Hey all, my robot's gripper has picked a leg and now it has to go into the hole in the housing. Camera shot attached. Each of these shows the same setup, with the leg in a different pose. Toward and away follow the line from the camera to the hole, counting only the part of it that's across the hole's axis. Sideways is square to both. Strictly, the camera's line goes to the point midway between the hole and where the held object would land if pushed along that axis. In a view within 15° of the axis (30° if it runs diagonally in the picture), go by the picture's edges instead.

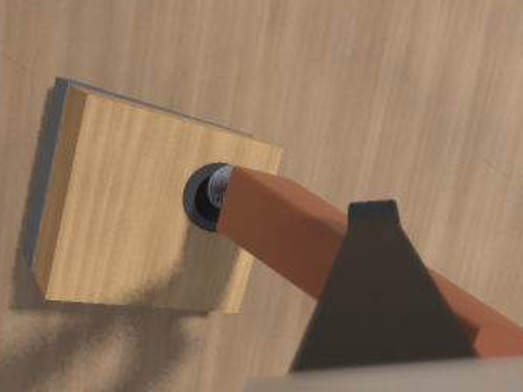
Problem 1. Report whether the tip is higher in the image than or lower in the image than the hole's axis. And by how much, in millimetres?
Higher, 4.8 mm
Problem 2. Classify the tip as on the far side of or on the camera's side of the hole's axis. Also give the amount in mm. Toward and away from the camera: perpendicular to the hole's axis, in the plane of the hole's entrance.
Far side, 0.9 mm
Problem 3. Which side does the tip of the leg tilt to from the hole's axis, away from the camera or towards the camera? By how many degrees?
Away, 2°
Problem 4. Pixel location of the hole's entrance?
(219, 198)
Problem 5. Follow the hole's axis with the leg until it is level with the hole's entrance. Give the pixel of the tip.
(229, 187)

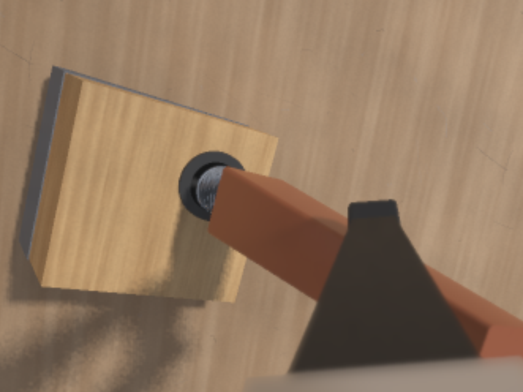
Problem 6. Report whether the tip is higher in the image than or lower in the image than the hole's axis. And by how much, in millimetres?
0.0 mm
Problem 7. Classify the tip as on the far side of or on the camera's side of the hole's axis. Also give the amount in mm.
0.0 mm
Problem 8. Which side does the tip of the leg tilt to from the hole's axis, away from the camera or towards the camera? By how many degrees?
0°
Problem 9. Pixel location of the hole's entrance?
(215, 187)
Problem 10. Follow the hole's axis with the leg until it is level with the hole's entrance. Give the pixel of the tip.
(215, 187)

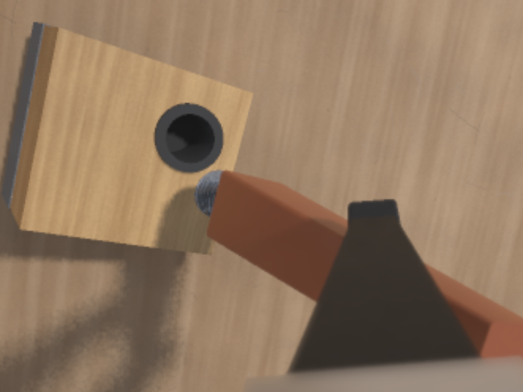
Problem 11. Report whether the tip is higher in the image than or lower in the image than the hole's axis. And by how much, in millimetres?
Lower, 11.4 mm
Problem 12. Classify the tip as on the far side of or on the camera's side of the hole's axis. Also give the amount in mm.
Far side, 8.6 mm
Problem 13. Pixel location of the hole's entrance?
(190, 138)
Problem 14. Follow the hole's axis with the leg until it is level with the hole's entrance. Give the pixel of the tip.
(196, 180)

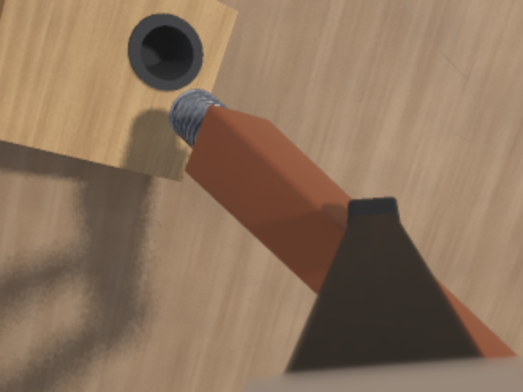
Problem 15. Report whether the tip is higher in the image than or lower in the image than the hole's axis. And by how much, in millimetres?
Lower, 11.2 mm
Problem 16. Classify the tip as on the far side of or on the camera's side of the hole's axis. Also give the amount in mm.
Far side, 5.2 mm
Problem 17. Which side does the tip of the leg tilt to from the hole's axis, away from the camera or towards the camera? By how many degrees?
Towards, 7°
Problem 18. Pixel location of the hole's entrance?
(167, 53)
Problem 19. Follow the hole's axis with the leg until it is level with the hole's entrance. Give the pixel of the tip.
(164, 93)

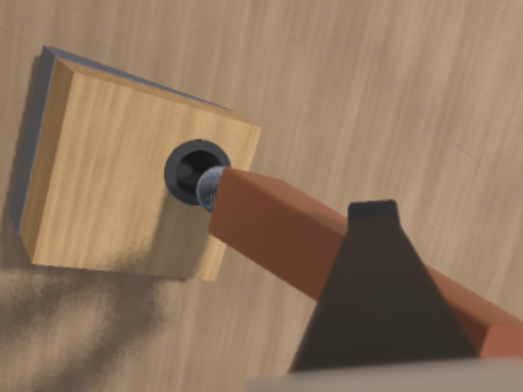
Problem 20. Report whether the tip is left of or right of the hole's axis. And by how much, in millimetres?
Left, 0.1 mm
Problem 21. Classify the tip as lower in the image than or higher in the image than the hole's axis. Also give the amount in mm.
Higher, 0.2 mm
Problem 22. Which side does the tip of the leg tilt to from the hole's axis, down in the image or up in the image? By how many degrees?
Down, 5°
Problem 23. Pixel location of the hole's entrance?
(199, 173)
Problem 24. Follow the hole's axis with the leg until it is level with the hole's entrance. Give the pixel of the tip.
(199, 173)

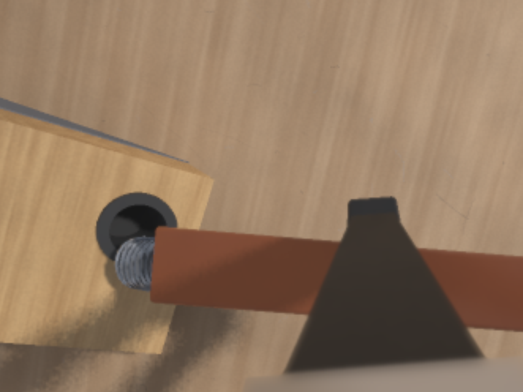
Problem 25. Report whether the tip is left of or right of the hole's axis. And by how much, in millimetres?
Left, 2.7 mm
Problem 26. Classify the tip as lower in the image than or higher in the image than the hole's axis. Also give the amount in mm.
Lower, 7.8 mm
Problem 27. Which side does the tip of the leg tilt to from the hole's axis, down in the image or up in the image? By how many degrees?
Down, 10°
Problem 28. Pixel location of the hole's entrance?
(139, 231)
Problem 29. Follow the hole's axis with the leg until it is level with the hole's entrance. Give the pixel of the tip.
(134, 257)

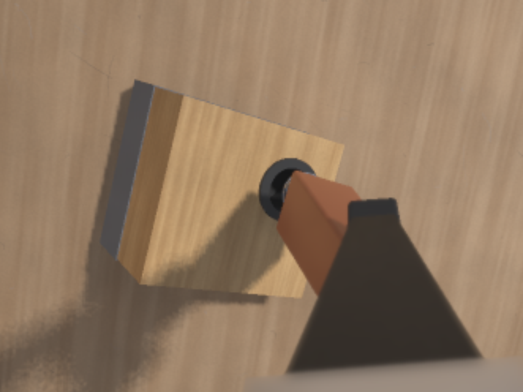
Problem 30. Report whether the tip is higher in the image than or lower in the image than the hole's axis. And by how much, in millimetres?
Higher, 1.1 mm
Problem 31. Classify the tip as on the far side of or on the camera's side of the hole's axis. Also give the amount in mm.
Far side, 1.3 mm
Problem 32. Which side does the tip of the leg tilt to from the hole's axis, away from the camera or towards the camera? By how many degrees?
Away, 20°
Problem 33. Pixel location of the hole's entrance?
(290, 191)
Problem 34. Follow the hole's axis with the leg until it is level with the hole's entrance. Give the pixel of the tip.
(294, 189)

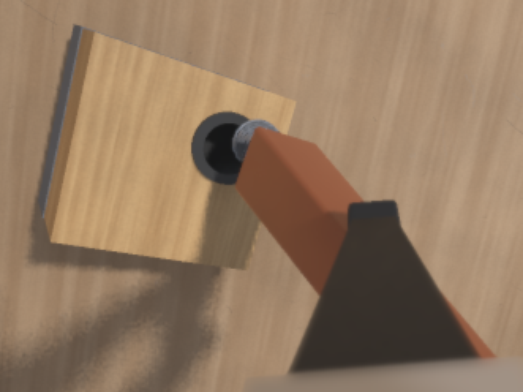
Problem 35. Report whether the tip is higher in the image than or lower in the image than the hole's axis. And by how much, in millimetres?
Higher, 6.3 mm
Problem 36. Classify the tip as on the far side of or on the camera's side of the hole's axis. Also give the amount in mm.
Far side, 6.0 mm
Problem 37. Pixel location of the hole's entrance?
(229, 149)
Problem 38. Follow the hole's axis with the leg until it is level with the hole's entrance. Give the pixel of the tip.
(254, 141)
